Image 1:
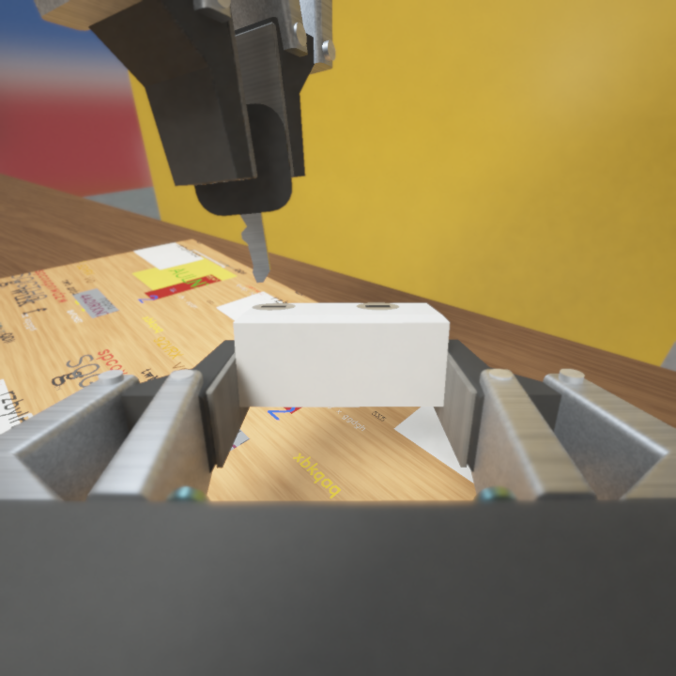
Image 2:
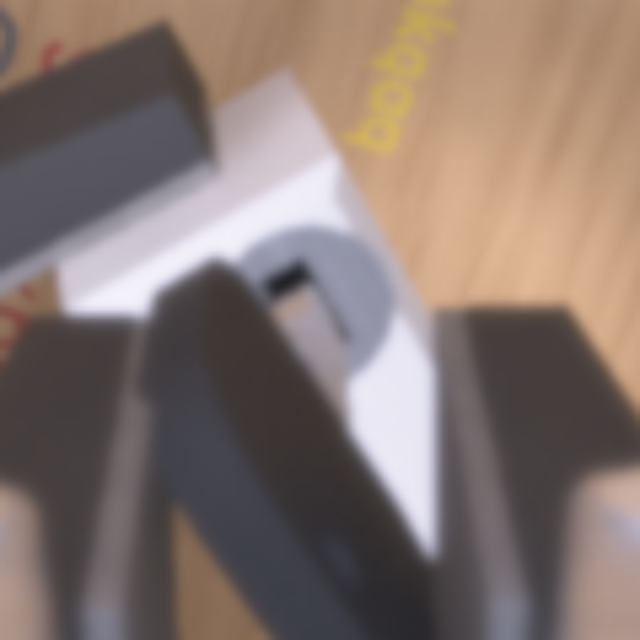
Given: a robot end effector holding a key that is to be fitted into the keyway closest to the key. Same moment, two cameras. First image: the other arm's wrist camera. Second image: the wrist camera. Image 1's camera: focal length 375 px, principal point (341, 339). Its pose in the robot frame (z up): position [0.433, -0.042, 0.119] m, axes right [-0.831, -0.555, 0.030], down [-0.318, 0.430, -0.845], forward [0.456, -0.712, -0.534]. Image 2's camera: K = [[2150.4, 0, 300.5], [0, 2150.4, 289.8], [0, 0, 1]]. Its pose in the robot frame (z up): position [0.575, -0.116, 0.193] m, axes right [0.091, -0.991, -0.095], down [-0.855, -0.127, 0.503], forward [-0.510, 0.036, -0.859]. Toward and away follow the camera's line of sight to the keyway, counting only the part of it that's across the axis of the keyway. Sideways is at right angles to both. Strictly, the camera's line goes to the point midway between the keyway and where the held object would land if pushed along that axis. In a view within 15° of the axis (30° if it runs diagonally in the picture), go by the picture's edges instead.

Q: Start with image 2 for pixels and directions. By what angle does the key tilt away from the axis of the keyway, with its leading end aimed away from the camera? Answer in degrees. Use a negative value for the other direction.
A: +4.1

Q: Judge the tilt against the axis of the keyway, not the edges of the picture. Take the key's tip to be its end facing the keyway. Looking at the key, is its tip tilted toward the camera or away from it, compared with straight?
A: away

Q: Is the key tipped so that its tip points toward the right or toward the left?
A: Its tip points toward the right.

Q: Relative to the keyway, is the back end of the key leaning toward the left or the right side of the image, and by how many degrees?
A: Toward the left side, 7.5 degrees

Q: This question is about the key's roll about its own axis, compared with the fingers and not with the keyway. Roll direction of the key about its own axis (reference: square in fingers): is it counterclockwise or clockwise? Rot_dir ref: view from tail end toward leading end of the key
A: counterclockwise

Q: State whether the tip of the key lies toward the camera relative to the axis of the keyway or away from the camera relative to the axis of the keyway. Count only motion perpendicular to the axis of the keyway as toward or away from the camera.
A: toward

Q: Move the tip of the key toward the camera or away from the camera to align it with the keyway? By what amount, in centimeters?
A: away, 0.34 cm
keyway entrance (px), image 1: (273, 306)
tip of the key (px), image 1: (260, 281)
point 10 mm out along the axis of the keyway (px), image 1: (272, 271)
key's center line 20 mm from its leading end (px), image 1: (248, 206)
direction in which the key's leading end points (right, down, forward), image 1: [0.09, 0.92, 0.37]
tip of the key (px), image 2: (301, 305)
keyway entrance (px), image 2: (305, 310)
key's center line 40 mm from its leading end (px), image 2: (308, 601)
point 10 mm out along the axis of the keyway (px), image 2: (330, 367)
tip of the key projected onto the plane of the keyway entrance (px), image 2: (285, 268)
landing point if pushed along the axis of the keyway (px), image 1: (262, 306)
